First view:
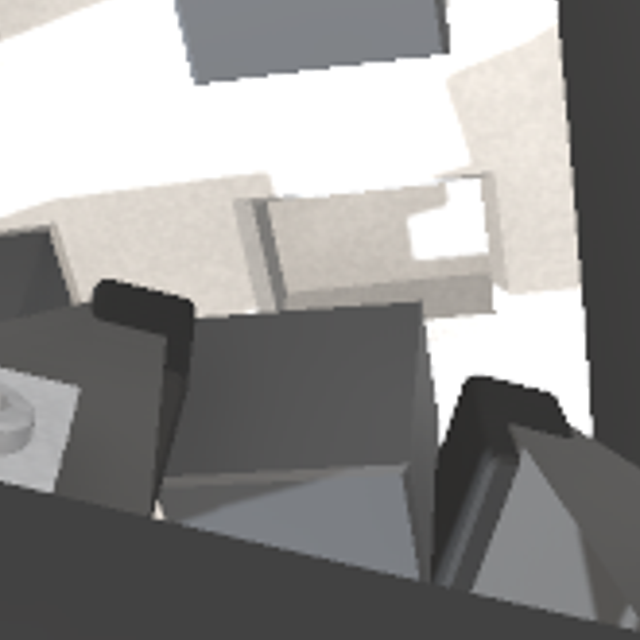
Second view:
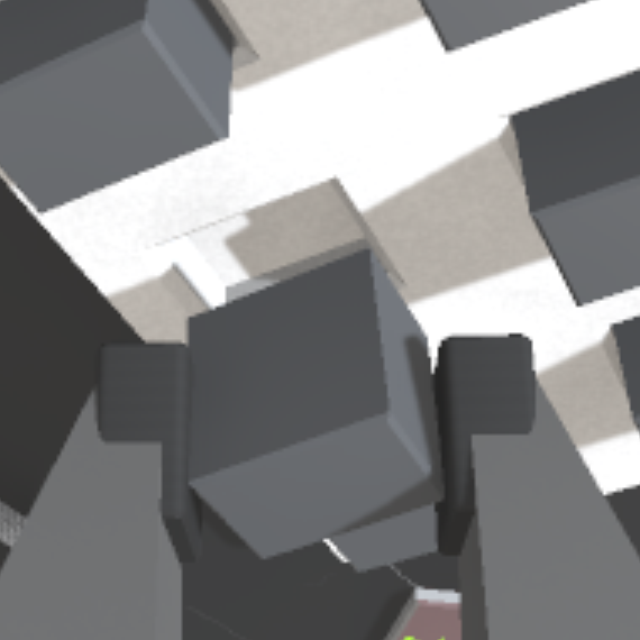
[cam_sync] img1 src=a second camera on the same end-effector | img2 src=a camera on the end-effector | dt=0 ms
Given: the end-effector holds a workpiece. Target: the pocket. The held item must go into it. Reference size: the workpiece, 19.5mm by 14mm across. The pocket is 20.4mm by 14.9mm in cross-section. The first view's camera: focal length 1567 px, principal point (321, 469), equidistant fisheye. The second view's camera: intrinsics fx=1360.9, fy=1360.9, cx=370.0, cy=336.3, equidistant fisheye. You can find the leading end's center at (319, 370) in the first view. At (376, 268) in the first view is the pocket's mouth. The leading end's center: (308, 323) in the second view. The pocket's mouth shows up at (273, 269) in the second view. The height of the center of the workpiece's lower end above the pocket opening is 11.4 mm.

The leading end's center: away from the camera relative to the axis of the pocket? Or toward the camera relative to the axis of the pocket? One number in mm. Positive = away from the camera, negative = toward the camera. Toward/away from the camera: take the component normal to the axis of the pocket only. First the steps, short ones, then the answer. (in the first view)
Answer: The first view: leading end at (319, 370), pocket at (376, 268)
The second view: leading end at (308, 323), pocket at (273, 269)
Let g be the gap along the axis, d the offset away from the first view's camera, and s the offset to the right in the first view
s ≈ -4.4 mm
In the first view it looks 9.0 mm out along the axis: 0.58 g + 0.82 d + 0.02 s = 9.0
In the second view it looks 5.3 mm out along the axis: 0.72 g - 0.67 d + 0.19 s = 5.3
Solving: g = 11.4 mm, d = 3.0 mm
Final answer: 3.0
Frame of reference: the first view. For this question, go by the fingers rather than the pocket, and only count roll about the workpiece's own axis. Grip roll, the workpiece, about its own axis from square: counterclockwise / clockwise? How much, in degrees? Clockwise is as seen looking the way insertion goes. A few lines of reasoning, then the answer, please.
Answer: Across its leading end, its midline runs from (216, 377) to (425, 363)
Square in the fingers, that would run from (217, 341) to (421, 399)
So it's rolled about 25° counterclockwise
Final answer: counterclockwise, 25 degrees
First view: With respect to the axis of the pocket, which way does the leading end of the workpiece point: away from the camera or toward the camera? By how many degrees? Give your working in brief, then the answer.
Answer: Leading end at (319, 370)
20 mm back along its center line: (294, 535)
If it were straight, that would be at (306, 534)
The difference has a component of 1.8 px away from the camera
At about 9.19 px/mm, that's 1.8 / 9.19 = 0.2 mm
Its tail end leans asin(0.2 / 20) = 1° that way, so its leading end points toward the camera
Final answer: toward, 1 degree
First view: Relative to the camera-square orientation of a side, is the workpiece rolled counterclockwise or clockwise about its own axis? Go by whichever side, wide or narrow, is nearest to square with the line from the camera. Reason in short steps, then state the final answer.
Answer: Across its leading end, its midline runs from (216, 377) to (425, 363)
Square to the camera, that would run from (214, 354) to (425, 386)
So it's rolled about 16° counterclockwise
Final answer: counterclockwise
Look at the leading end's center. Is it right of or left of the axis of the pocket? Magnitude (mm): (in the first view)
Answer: left, 4.4 mm
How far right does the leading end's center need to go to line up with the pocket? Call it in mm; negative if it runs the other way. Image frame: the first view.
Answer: 4.4
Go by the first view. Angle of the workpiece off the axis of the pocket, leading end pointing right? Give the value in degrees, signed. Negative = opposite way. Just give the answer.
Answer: 3
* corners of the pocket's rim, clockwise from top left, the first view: (250, 212), (479, 187), (496, 322), (280, 343)
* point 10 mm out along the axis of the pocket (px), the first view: (373, 335)
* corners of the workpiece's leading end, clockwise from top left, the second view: (194, 315), (366, 248), (419, 331), (256, 390)
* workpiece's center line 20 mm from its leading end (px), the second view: (320, 487)
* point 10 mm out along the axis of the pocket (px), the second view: (273, 340)
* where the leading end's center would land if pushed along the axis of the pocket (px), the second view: (306, 241)
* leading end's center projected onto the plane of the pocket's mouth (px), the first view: (326, 292)
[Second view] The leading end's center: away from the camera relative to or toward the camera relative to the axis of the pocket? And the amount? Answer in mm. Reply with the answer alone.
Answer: toward, 4.1 mm
